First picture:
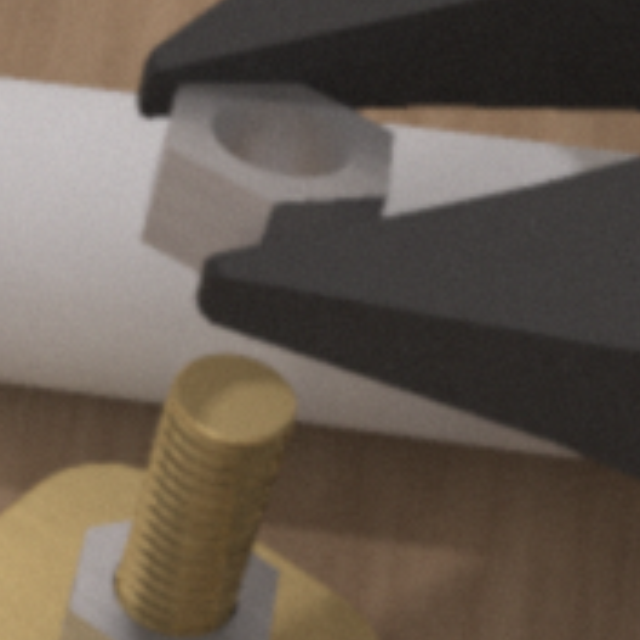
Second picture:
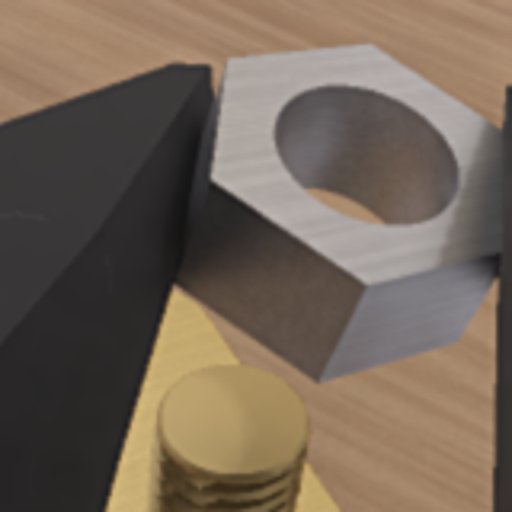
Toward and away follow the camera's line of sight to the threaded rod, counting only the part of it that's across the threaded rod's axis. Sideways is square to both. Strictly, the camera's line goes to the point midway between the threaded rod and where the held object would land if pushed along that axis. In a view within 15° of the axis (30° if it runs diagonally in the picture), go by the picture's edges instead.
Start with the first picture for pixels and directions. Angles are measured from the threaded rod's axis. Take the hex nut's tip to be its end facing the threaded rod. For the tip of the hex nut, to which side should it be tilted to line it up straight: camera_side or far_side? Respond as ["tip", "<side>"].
["tip", "far_side"]
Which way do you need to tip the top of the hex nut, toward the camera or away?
toward
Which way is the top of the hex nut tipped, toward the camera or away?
away
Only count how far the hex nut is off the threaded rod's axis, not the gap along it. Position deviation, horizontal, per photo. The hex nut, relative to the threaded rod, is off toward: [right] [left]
Left
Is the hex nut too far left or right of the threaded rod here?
left
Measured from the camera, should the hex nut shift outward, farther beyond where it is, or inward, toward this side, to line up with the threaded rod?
Inward
